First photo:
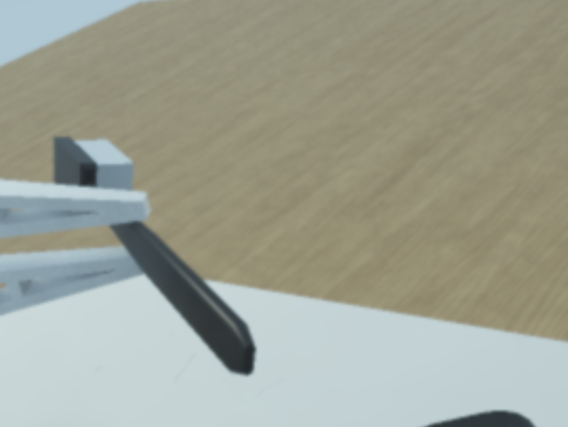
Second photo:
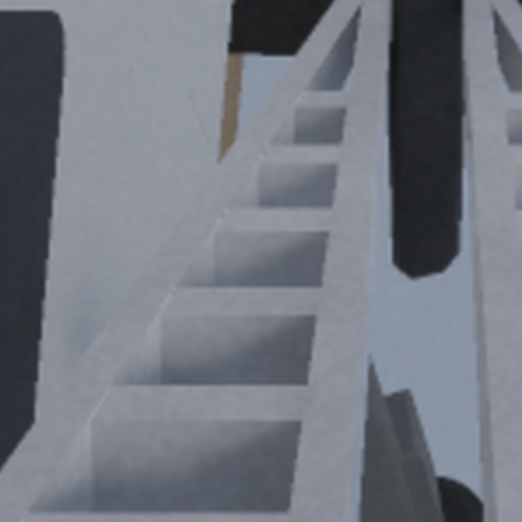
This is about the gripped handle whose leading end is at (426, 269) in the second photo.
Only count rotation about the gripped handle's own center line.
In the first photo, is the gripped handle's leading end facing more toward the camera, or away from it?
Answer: toward

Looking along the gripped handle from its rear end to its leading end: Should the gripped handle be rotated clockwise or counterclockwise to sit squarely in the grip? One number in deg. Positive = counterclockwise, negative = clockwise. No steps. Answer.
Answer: -14

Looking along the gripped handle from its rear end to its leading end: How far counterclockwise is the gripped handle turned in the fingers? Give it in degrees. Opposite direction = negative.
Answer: 14
